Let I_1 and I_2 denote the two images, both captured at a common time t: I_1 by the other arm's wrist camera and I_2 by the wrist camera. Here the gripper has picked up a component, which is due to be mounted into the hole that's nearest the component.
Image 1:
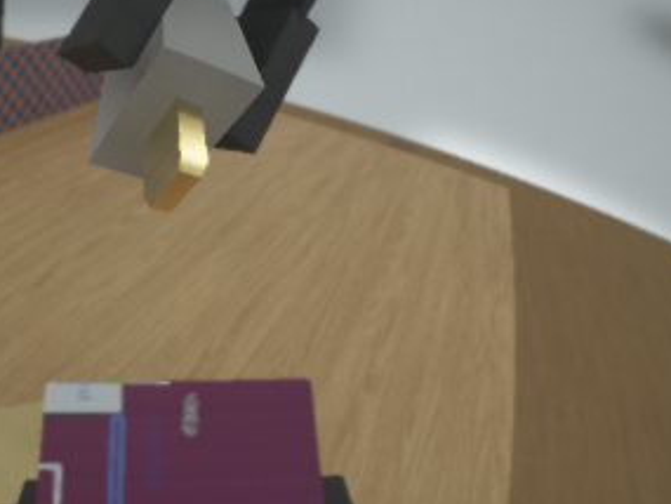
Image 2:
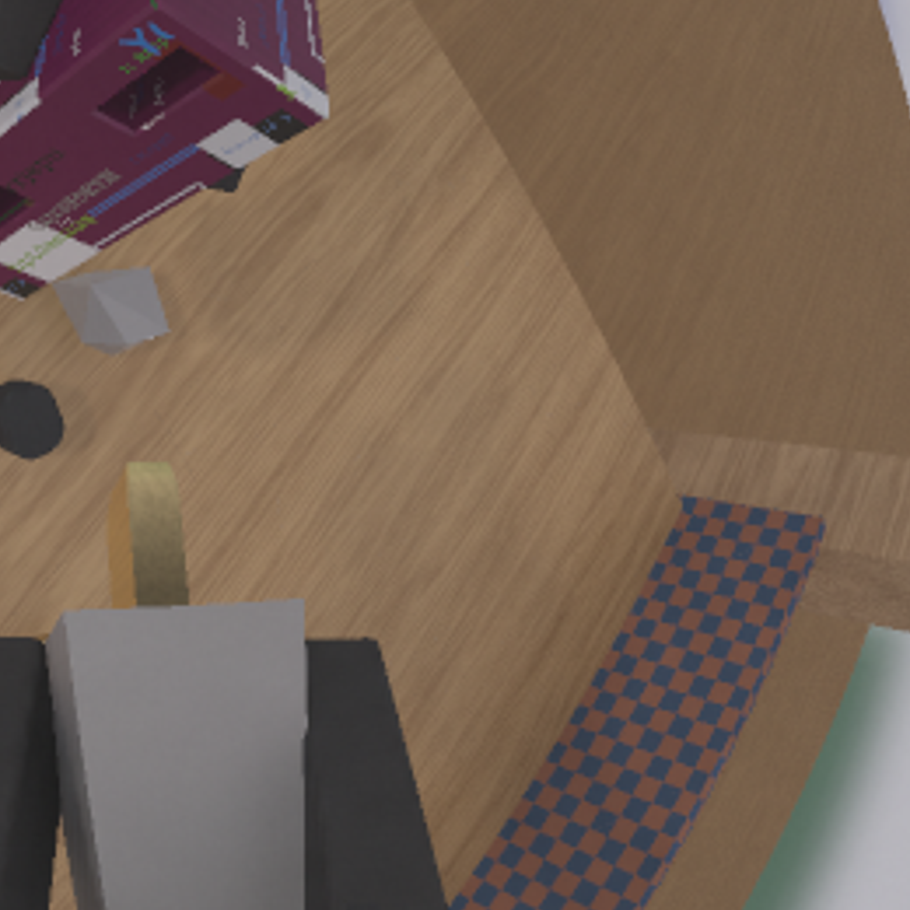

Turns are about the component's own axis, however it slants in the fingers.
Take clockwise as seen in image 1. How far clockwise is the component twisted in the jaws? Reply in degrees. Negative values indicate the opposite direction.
-12.9
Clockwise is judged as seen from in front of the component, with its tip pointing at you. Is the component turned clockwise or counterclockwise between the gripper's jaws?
Counterclockwise
